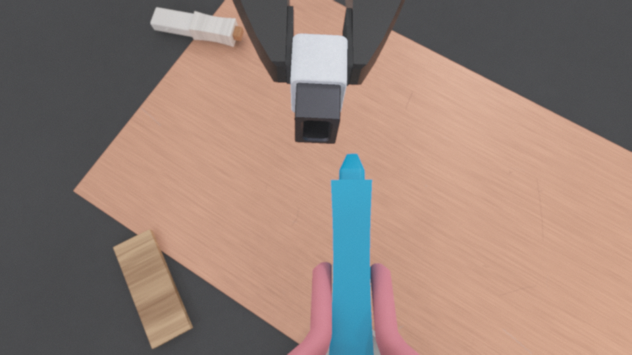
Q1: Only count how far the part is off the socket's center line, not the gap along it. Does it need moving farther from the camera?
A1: No.
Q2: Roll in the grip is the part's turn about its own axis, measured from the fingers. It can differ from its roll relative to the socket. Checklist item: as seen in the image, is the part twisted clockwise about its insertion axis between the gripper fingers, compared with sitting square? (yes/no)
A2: No
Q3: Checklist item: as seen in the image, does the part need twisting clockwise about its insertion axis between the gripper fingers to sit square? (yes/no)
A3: Yes
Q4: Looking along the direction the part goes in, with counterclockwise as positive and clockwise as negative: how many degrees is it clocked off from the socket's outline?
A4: 9°
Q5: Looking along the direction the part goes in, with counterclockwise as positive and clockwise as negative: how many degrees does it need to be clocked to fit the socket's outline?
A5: -9°
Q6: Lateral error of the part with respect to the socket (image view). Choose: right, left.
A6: Right
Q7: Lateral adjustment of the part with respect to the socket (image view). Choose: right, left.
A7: Left
